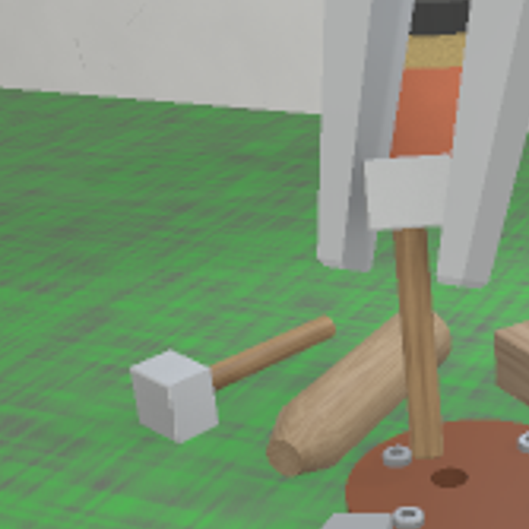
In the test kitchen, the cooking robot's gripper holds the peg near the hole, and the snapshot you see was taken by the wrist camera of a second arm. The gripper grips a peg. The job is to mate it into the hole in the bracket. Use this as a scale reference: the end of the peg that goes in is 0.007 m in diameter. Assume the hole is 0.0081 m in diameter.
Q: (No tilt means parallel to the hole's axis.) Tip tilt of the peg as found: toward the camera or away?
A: As found, the tip is tilted 19° toward the camera.

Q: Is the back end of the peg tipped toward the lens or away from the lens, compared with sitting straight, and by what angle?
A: Away from the lens, 19°

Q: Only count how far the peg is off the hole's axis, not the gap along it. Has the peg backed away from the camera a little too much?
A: Yes

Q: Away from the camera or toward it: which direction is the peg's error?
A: Away from the camera.

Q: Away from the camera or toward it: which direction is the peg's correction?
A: Toward the camera.

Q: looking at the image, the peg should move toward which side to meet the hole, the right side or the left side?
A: the right side

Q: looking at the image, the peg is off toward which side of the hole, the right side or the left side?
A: the left side

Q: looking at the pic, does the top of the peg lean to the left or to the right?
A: left

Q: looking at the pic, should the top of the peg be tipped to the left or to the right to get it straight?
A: right
